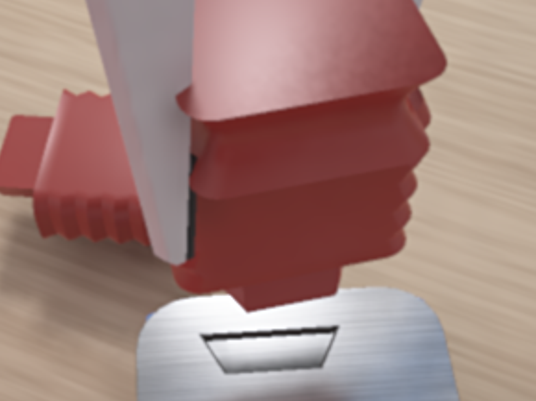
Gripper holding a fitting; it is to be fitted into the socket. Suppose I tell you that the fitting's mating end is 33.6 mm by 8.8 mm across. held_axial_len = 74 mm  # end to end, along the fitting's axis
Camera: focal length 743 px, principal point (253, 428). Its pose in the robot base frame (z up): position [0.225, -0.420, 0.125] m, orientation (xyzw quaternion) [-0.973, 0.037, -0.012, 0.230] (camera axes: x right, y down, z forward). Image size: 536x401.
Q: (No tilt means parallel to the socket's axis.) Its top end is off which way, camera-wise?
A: Away from the camera.
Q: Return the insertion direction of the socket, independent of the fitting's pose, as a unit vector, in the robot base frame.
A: [0.00, 0.00, -1.00]
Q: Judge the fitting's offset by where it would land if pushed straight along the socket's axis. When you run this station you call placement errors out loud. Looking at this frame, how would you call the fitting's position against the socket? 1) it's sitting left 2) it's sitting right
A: 2
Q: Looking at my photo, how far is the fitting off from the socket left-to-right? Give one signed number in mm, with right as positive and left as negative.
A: +3 mm
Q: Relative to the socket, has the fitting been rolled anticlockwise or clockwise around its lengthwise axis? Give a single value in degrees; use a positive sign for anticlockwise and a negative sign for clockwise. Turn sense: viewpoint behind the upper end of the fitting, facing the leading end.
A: 8
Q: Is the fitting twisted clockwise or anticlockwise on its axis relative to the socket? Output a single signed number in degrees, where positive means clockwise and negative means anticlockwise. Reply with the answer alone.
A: -8
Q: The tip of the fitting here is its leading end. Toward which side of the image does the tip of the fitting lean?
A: Right
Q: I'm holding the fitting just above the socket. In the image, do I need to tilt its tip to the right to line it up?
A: No
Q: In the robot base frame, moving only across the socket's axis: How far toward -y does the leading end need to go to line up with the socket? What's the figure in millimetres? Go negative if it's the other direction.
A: 0
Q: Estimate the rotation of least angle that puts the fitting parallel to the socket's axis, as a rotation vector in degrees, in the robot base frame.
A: [3, 2, 0]
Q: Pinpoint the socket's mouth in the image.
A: (271, 350)
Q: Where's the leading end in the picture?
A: (287, 292)
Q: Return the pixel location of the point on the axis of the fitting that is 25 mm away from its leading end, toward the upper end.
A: (287, 224)
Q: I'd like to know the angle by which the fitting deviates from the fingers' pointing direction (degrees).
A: 19°
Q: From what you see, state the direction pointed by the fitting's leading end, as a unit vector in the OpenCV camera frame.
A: [0.03, 0.49, 0.87]
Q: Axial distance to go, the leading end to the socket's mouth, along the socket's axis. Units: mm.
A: 28 mm
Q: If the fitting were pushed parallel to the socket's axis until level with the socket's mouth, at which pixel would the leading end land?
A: (282, 350)
